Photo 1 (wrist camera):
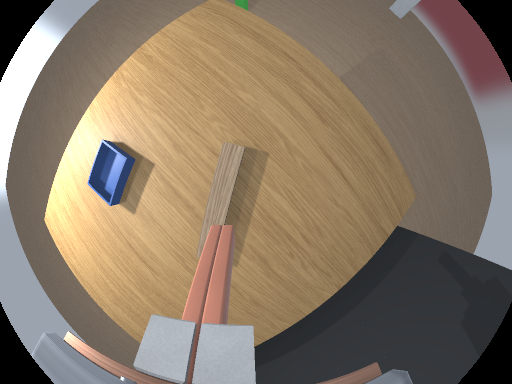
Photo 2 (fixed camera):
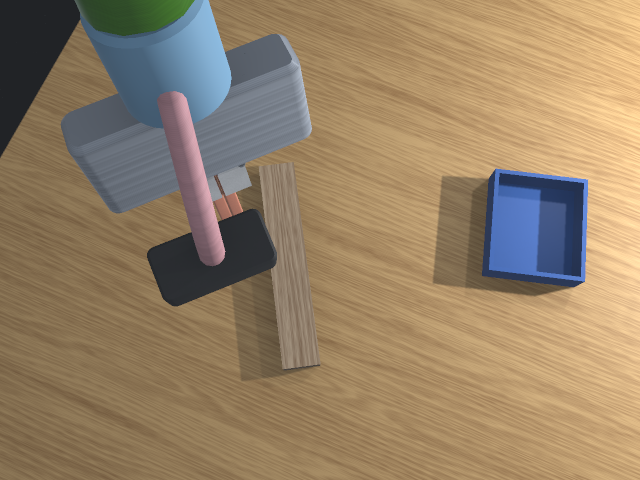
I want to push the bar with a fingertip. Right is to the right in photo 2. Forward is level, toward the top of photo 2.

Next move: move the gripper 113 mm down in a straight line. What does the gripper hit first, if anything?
Nothing
